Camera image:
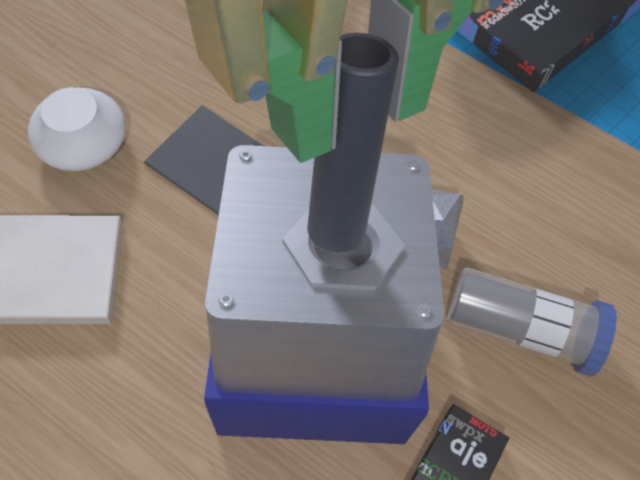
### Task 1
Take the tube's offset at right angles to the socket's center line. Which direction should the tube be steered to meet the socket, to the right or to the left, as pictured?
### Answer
It should be steered to the right.
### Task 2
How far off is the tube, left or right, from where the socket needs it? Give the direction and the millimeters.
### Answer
2.5 mm left
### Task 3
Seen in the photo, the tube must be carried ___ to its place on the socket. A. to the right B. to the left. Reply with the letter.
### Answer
A
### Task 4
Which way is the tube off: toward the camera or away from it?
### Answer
Toward the camera, 1.9 mm.
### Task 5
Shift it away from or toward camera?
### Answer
Away
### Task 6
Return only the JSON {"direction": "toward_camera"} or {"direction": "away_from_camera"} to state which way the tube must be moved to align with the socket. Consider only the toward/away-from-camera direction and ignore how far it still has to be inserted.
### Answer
{"direction": "away_from_camera"}
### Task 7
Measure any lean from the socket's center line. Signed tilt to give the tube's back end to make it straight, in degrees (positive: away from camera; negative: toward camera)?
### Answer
-2°
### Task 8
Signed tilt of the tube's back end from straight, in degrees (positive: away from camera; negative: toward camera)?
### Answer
+2°
